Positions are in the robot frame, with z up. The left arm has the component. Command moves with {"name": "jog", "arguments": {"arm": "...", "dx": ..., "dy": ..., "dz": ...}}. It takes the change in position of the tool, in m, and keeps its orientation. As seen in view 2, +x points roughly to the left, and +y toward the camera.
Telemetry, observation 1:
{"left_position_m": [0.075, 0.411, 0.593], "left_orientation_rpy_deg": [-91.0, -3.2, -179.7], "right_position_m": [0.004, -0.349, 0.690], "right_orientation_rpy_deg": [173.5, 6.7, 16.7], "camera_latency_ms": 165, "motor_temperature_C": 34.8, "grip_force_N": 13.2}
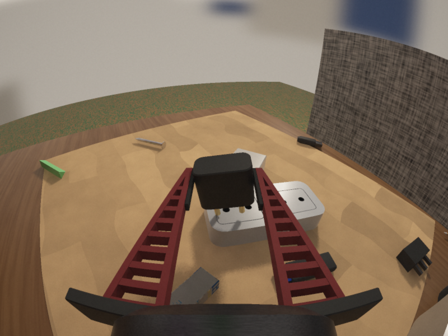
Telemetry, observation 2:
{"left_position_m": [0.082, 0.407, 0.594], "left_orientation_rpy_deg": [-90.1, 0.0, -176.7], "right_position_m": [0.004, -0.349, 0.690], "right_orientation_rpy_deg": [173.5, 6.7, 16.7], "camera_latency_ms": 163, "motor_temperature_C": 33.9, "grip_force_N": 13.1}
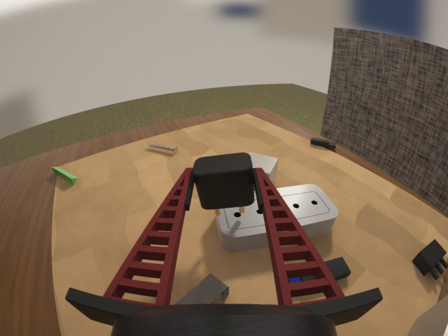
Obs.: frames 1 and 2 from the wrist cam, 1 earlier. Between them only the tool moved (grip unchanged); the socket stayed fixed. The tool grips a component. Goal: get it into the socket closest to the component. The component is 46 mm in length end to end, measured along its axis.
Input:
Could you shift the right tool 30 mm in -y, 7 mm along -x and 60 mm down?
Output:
{"name": "jog", "arguments": {"arm": "right", "dx": -0.007, "dy": -0.030, "dz": -0.060}}
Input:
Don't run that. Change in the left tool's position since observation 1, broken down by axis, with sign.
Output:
[0.007, -0.004, 0.001]
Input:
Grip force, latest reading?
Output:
13.1 N
